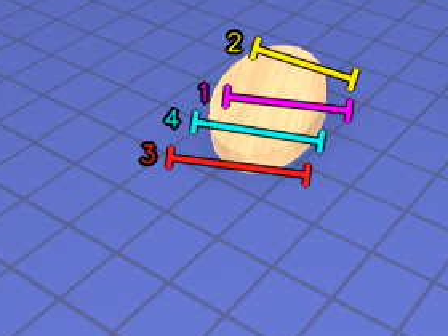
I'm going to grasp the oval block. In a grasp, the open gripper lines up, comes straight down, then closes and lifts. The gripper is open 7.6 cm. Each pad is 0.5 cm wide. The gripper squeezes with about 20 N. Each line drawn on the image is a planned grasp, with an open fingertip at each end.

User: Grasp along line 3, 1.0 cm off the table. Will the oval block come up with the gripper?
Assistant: No
